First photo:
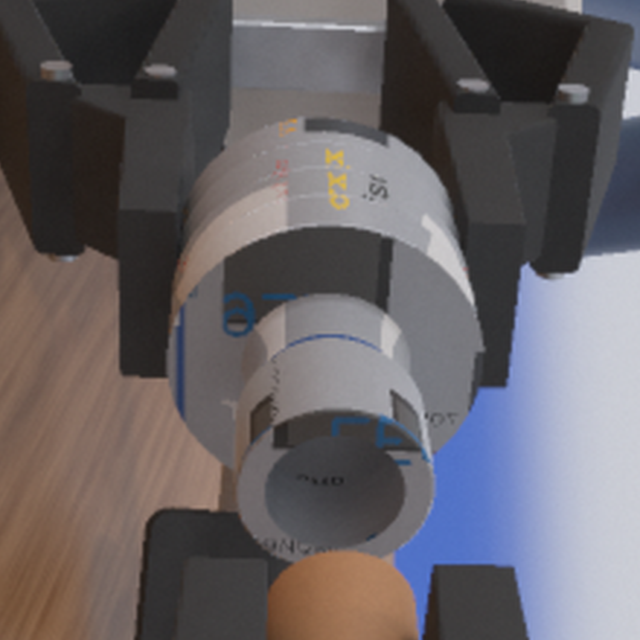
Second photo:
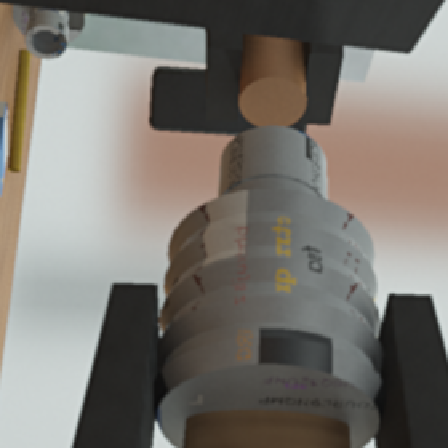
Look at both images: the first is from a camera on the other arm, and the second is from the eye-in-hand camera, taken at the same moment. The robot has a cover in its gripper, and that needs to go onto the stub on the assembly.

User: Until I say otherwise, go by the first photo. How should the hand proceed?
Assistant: It's lined up and straight, so slide it straight on.
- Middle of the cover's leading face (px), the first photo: (335, 493)
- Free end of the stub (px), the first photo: (340, 609)
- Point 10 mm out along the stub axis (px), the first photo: (337, 544)
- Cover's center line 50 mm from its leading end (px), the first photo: (318, 261)
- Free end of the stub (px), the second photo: (272, 103)
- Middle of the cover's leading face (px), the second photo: (273, 164)
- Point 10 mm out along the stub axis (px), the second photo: (273, 135)
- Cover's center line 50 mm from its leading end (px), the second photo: (268, 384)
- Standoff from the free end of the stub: 18.5 mm
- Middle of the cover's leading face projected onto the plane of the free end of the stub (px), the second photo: (272, 103)
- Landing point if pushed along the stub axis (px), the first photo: (339, 609)
